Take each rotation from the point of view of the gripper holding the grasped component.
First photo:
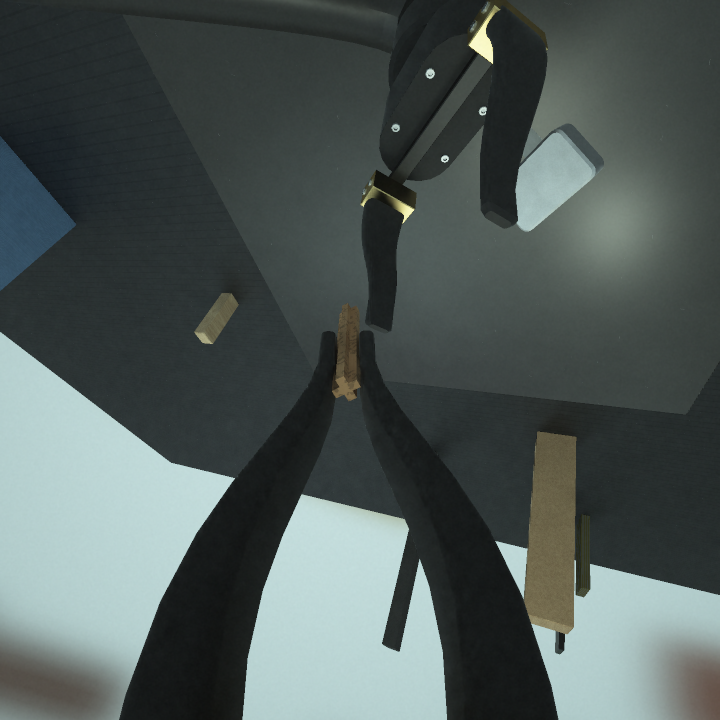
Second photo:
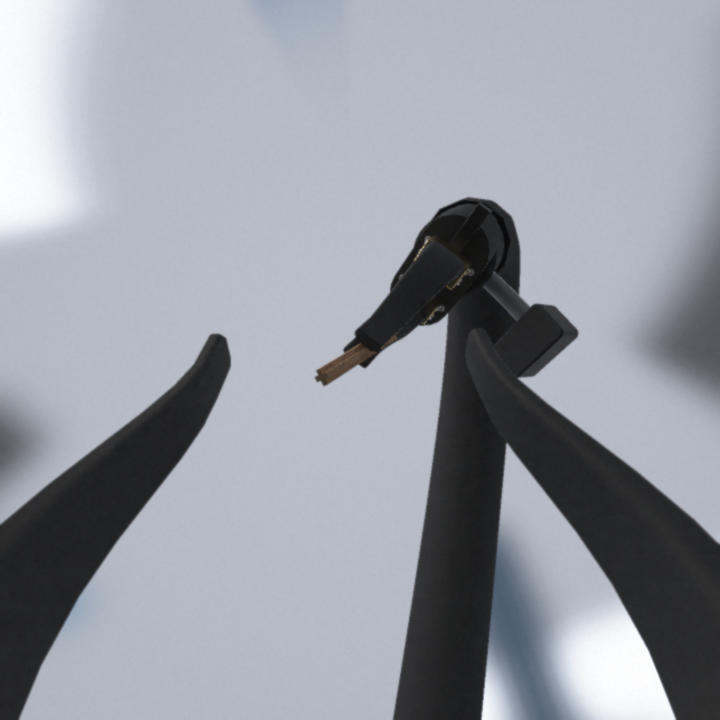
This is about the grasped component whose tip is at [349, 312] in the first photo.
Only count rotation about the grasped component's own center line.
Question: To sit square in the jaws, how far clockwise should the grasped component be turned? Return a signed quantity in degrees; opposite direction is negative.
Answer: 26.6
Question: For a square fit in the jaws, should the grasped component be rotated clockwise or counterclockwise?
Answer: clockwise
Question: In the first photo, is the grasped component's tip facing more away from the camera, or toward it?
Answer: away
